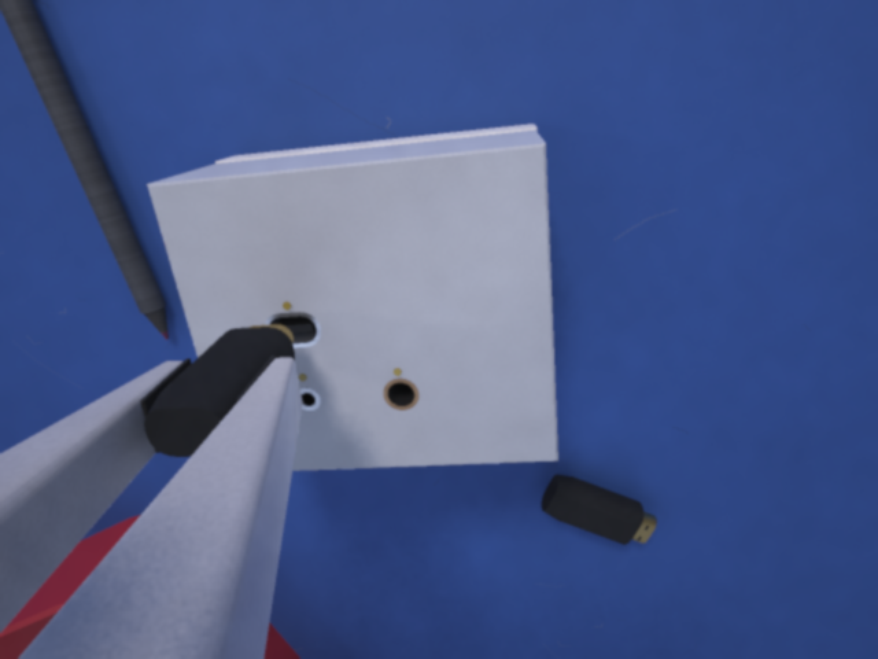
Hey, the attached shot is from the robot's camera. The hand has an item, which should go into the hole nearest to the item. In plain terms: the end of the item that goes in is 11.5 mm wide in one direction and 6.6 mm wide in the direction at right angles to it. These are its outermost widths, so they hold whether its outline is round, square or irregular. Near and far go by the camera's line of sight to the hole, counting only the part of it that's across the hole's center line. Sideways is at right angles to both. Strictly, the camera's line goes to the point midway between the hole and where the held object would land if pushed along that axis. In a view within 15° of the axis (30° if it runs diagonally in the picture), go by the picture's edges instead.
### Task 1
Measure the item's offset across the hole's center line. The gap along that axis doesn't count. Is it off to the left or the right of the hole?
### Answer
left

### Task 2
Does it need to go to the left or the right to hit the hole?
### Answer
right

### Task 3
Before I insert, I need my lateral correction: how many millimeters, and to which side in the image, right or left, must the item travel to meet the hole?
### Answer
3.0 mm, right
